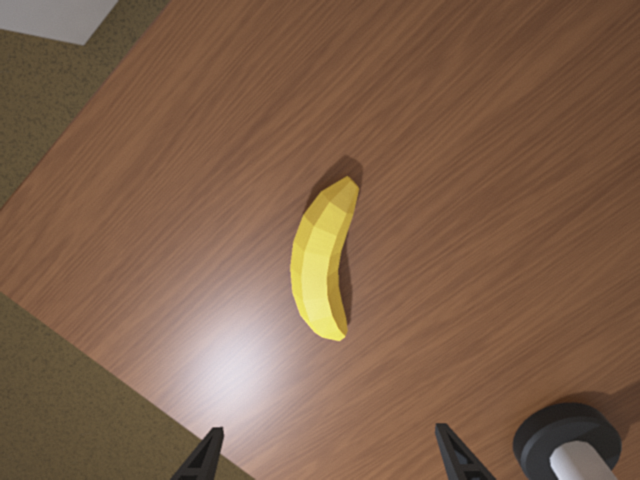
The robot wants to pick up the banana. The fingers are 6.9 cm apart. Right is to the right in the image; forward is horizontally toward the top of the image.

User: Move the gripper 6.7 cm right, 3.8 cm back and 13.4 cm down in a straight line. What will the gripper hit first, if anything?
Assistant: Nothing
